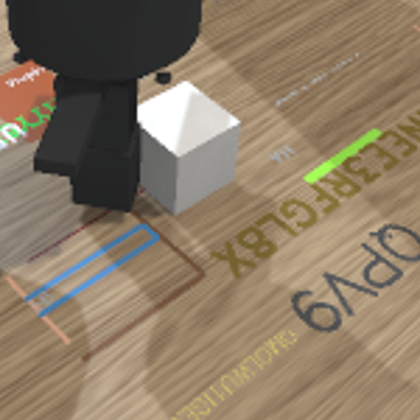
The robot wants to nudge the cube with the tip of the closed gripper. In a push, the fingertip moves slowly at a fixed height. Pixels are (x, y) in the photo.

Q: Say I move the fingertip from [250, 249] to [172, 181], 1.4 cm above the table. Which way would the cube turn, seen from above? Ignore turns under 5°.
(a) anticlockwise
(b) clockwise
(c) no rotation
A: b
